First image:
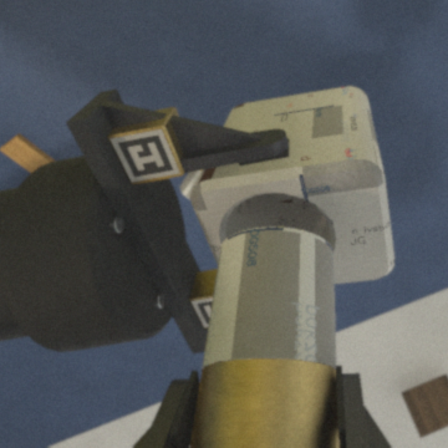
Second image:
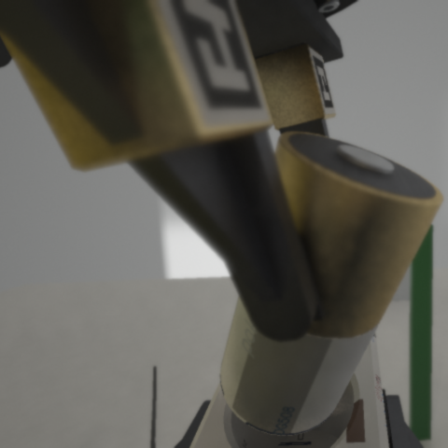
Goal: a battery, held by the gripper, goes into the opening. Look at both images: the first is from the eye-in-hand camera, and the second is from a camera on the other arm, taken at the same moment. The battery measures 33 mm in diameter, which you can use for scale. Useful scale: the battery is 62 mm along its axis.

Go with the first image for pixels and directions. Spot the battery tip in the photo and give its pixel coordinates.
[277, 251]
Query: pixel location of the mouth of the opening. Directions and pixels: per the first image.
[277, 239]
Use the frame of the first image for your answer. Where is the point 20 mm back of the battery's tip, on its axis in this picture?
[273, 323]
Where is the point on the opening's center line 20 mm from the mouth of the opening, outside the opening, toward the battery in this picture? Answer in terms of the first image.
[269, 290]
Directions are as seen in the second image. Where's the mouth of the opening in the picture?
[293, 395]
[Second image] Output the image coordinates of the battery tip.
[284, 371]
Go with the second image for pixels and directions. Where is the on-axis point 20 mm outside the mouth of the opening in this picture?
[285, 339]
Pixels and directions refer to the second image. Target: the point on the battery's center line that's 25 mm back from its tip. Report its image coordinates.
[310, 302]
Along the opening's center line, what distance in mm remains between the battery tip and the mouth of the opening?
7.6 mm
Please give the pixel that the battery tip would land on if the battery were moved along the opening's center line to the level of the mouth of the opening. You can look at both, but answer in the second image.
[287, 391]
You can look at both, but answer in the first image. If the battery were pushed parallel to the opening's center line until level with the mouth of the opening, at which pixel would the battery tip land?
[280, 234]
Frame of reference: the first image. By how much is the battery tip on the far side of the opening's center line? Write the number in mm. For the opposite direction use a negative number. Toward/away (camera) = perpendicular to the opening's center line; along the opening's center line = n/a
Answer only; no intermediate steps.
-2.3
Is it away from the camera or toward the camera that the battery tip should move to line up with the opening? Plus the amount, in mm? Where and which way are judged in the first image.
away, 2.3 mm
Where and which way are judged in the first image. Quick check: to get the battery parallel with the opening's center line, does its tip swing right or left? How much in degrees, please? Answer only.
right, 5 deg
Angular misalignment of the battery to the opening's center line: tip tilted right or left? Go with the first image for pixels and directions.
left
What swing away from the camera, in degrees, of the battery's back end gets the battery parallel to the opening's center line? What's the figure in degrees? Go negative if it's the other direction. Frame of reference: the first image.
-21
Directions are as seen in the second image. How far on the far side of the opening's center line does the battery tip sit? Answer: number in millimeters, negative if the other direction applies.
1.8
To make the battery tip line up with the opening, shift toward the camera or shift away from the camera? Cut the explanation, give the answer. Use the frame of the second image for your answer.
toward
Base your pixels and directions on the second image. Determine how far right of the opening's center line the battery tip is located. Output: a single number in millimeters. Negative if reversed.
-1.5
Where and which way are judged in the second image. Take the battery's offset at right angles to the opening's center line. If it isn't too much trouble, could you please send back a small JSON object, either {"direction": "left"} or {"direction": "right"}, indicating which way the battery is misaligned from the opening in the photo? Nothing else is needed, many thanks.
{"direction": "left"}
